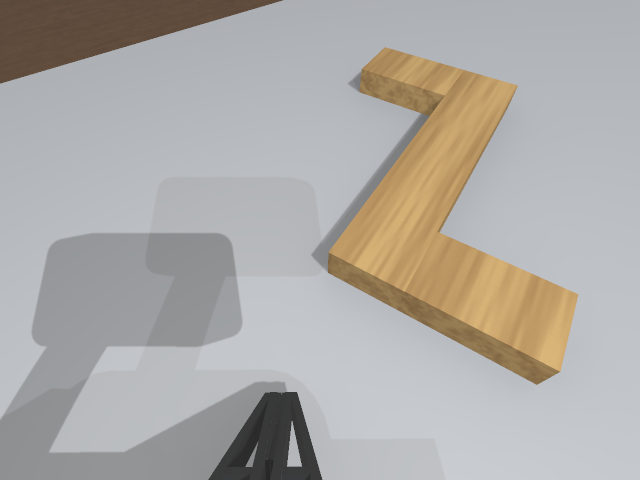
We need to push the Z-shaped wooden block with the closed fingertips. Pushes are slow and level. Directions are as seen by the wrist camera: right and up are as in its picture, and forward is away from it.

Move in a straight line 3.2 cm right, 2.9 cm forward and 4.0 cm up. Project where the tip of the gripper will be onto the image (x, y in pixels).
(384, 246)

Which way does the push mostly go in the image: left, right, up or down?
up

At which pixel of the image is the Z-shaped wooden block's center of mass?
(437, 164)

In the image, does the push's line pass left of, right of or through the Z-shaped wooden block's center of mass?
Through it

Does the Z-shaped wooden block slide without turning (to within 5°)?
Yes
